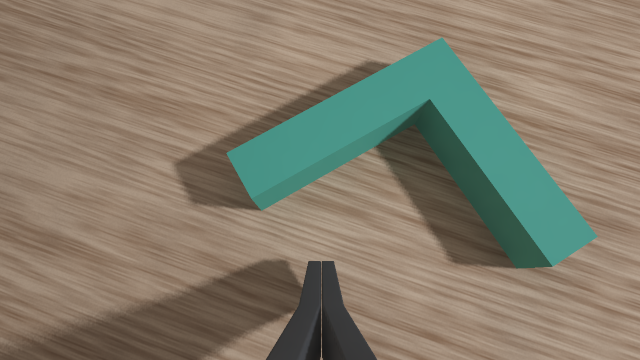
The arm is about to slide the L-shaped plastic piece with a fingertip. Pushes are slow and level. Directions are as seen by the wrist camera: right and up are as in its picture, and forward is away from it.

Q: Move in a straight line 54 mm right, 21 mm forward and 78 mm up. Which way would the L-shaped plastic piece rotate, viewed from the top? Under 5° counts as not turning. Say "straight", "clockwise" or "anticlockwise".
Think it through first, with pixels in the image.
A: The push goes from [321, 283] to [443, 90].
In the image, it goes mostly up.
The center of mass is at [410, 145].
The push's line passes through the center of mass.
Pushing up, through the center of mass, slides it with almost no turn.
Answer: straight
